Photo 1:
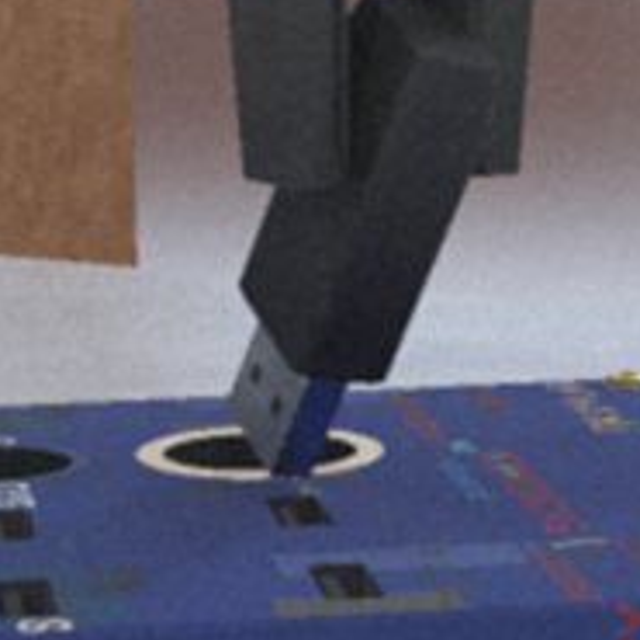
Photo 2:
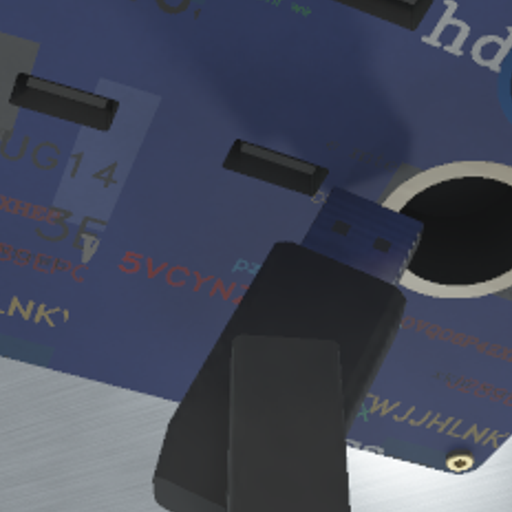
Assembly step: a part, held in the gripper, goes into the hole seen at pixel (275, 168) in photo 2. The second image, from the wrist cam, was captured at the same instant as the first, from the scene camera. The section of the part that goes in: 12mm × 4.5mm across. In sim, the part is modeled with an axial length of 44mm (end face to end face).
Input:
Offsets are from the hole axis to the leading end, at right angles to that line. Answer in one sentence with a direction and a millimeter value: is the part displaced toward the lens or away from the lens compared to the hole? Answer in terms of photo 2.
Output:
It is displaced 5 mm away from the lens.
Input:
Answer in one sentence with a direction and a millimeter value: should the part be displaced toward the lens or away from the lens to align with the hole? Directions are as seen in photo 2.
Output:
It should be displaced 5 mm toward the lens.
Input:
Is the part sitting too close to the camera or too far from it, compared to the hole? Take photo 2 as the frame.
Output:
Too far
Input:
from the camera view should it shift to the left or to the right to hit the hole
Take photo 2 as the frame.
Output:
to the left
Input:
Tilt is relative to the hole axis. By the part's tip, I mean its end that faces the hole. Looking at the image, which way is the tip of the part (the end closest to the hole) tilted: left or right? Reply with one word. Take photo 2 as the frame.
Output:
right
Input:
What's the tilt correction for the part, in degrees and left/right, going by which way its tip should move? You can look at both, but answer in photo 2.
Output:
26.2° left
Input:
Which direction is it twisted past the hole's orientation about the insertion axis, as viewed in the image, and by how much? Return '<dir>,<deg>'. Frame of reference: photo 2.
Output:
counterclockwise,17.7
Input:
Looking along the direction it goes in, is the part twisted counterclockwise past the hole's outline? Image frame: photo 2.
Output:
Yes.
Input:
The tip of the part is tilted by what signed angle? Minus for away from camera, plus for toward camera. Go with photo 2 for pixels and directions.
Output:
+6.9°
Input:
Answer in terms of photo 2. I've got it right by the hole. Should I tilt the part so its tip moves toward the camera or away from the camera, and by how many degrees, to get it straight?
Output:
Tip away from the camera, 6.9°
